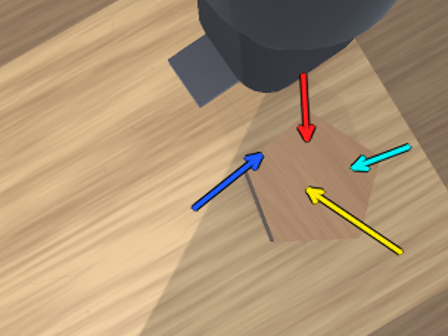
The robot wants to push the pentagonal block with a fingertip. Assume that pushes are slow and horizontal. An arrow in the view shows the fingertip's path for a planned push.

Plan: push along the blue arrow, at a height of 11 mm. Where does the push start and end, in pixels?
From (194, 208) to (260, 155)

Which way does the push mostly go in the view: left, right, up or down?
right

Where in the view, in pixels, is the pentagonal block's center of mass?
(309, 184)

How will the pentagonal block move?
It slides, and turns clockwise by about 25° (seen from above).
